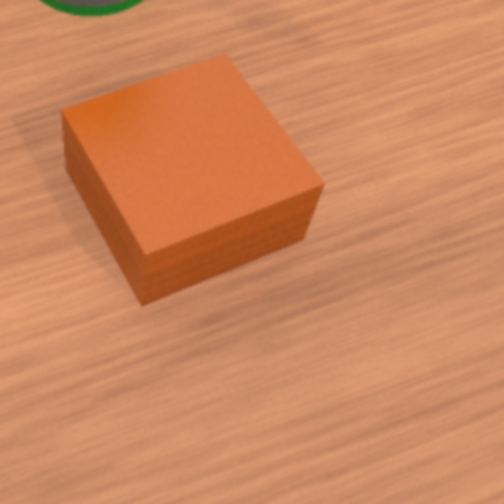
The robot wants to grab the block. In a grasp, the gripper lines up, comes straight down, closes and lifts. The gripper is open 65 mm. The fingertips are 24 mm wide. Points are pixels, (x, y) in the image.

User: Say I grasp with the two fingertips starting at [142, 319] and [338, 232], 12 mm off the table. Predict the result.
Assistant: It's held firmly, and lifts cleanly.
